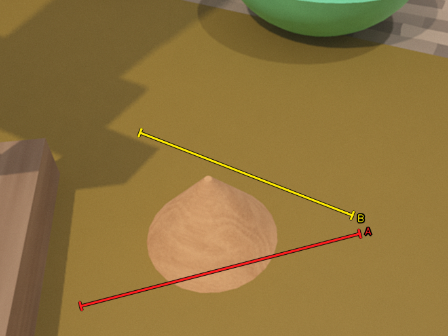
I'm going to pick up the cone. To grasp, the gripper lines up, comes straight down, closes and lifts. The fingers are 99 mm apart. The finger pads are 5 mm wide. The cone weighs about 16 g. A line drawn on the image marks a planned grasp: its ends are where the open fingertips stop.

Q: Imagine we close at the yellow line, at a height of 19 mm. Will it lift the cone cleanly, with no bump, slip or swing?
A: No.
